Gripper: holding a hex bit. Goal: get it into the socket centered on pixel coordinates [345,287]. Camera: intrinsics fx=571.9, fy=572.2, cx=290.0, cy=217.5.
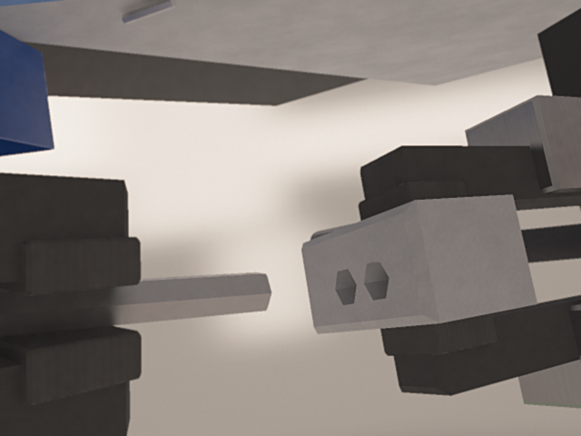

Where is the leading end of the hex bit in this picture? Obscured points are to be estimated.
[263, 291]
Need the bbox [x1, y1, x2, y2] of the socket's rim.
[335, 269, 356, 305]
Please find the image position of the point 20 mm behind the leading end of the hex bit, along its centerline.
[147, 299]
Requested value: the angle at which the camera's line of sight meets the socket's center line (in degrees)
57
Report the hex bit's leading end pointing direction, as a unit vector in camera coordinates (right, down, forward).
[0.87, 0.00, 0.50]
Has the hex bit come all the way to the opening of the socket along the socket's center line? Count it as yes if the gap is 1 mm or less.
no
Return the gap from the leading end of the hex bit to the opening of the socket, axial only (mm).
21.2
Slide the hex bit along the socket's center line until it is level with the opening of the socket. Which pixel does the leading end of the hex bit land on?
[364, 277]
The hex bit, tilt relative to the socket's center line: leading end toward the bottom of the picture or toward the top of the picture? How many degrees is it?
3 degrees down
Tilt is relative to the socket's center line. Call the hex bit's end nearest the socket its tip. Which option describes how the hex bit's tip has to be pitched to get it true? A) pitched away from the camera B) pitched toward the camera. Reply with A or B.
B
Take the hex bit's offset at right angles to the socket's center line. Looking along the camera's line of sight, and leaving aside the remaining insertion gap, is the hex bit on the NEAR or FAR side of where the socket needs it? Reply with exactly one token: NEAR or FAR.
NEAR
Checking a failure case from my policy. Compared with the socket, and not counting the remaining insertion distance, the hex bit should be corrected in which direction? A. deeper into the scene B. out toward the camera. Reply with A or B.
A
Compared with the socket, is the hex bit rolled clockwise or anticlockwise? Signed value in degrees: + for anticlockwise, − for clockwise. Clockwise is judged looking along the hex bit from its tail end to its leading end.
-12
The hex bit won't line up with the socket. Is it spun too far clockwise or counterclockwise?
It's spun 12° too far clockwise.
